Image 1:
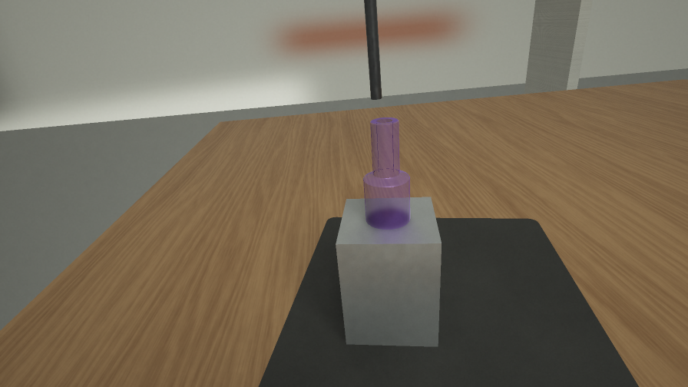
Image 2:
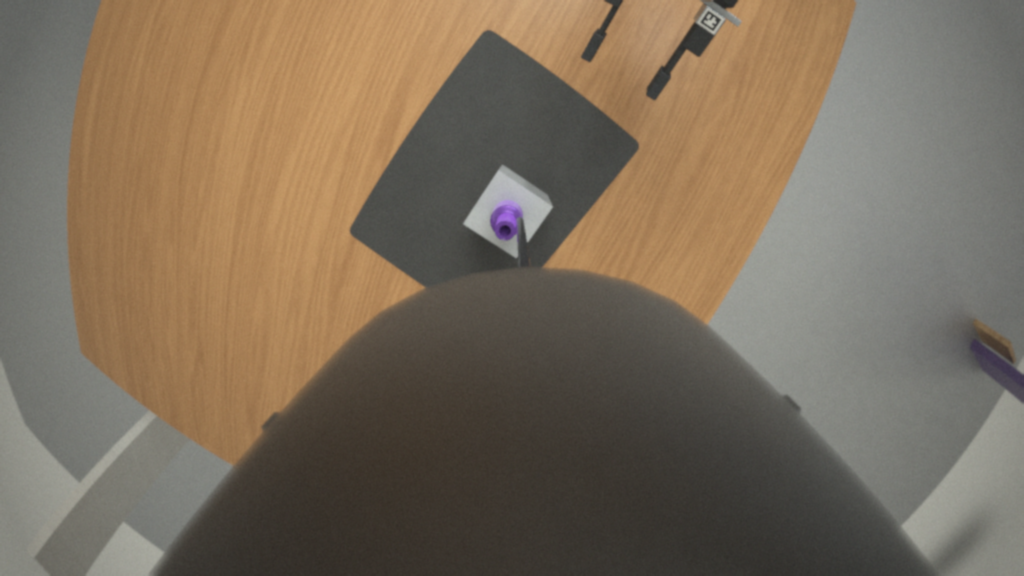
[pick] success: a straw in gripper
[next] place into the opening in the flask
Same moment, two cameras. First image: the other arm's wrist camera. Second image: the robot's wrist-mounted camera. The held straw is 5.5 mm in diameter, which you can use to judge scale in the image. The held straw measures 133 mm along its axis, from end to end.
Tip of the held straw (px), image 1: (376, 98)
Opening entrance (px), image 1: (384, 120)
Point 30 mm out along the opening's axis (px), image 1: (382, 63)
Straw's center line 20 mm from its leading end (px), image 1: (373, 56)
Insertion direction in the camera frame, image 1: [0.08, 0.90, 0.42]
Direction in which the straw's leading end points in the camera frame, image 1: [0.10, 0.90, 0.43]
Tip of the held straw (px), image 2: (519, 221)
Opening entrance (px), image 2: (505, 230)
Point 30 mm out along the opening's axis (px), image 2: (503, 241)
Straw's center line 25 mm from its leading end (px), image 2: (520, 228)
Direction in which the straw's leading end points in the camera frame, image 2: [-0.01, -0.36, 0.93]
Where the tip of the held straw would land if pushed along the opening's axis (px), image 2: (519, 216)
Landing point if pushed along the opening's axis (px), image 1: (377, 128)
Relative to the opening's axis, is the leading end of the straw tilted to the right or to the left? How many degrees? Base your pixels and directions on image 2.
1.4° left
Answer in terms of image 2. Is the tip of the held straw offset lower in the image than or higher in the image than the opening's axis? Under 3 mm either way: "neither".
Higher
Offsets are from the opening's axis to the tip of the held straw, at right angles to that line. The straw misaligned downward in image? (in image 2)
No
